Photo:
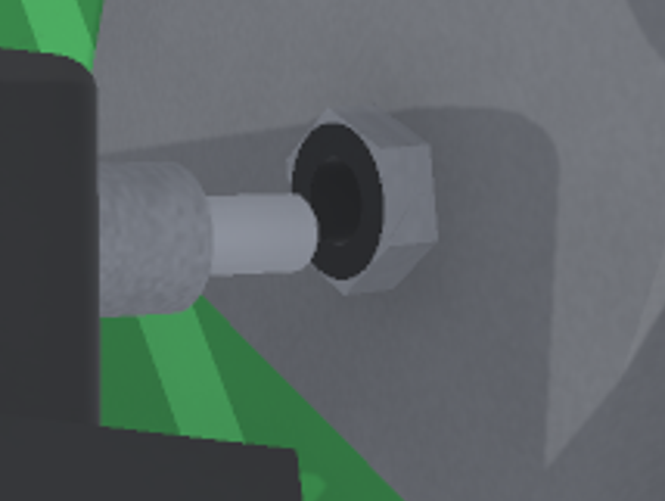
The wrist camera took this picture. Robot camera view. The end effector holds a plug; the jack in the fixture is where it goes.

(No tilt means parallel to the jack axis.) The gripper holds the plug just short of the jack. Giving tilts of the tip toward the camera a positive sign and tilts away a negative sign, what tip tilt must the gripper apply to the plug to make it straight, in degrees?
+3°

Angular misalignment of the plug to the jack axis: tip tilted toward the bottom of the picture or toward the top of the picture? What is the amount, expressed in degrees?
Down, 3°

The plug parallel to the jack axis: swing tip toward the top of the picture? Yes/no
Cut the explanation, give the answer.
Yes

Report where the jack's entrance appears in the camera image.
(335, 201)

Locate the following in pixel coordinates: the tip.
(302, 232)

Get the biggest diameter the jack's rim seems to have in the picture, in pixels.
88 px

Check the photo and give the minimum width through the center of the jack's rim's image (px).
51 px

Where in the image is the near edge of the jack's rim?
(361, 198)

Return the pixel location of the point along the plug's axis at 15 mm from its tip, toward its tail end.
(120, 239)

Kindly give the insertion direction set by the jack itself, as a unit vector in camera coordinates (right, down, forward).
[0.93, -0.09, 0.37]

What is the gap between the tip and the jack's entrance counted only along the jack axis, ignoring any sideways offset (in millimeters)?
3 mm

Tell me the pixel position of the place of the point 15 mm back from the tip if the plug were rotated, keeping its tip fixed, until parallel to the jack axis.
(115, 251)

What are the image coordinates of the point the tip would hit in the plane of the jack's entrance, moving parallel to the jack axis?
(335, 228)
